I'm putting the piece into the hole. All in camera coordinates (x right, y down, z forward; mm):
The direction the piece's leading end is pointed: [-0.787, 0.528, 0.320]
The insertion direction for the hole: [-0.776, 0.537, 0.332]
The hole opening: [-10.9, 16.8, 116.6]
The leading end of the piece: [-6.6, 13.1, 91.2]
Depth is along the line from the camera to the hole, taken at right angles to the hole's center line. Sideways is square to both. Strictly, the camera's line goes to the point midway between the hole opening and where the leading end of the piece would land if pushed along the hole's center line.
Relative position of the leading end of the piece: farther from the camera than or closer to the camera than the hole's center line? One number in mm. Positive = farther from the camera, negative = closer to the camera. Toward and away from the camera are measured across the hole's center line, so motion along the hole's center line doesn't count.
-22.1
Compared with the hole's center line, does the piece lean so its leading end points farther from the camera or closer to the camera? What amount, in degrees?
0.8 degrees closer
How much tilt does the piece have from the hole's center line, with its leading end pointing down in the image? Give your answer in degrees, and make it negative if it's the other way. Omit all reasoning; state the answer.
-0.7
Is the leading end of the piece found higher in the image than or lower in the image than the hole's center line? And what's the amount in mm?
1.2 mm lower
